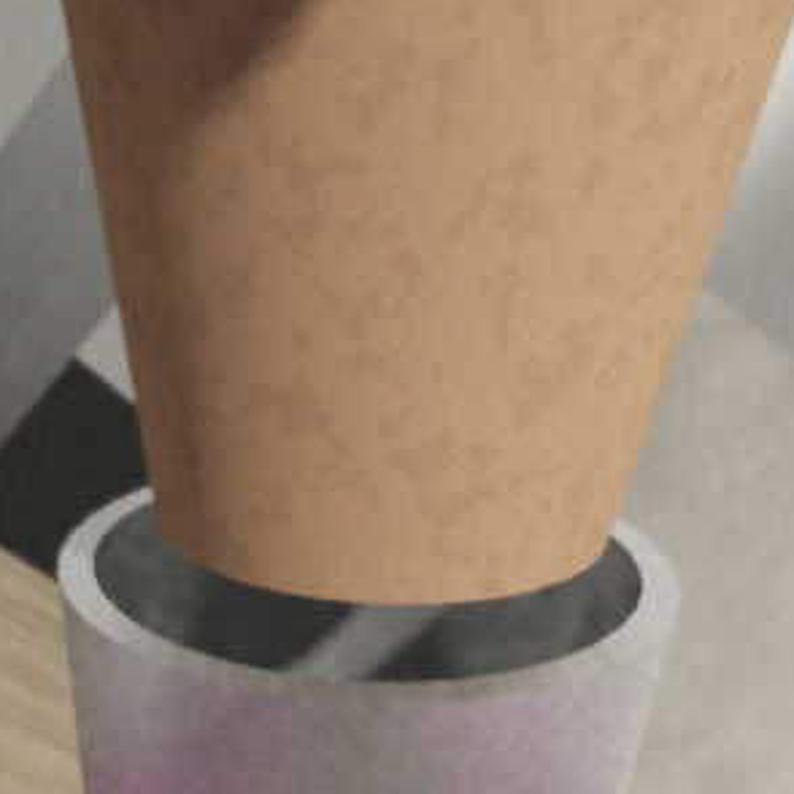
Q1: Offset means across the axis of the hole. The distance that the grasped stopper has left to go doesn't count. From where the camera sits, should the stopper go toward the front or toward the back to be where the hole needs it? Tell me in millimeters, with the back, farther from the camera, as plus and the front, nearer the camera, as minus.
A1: +1.7 mm
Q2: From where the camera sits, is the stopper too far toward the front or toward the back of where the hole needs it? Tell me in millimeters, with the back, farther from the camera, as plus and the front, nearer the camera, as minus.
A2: -1.7 mm
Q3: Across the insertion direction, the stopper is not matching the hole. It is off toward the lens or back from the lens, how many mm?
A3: Toward the lens, 1.7 mm.
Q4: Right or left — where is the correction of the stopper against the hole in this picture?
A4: Left
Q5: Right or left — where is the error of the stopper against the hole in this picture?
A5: Right
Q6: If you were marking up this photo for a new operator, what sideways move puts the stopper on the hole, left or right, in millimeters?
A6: Left, 0.7 mm
